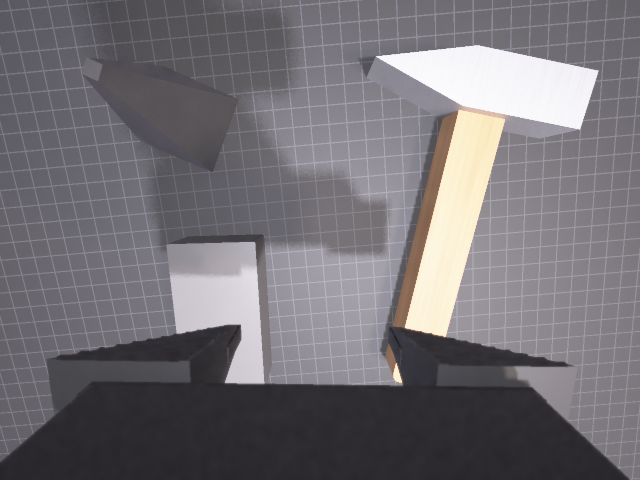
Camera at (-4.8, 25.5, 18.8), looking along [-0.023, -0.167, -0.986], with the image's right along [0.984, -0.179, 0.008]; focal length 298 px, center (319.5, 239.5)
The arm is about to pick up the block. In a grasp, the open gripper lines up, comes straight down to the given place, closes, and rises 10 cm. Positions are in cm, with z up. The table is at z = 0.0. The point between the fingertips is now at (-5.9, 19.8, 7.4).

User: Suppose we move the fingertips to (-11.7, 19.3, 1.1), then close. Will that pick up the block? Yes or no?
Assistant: Yes

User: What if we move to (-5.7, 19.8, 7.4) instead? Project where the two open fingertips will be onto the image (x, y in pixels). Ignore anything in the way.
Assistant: (246, 331) and (393, 333)

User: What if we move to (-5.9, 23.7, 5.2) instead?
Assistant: (234, 230) and (365, 233)

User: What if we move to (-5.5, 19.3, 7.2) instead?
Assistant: (256, 338) and (399, 340)

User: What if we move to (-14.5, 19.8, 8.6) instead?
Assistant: (9, 386) and (170, 388)
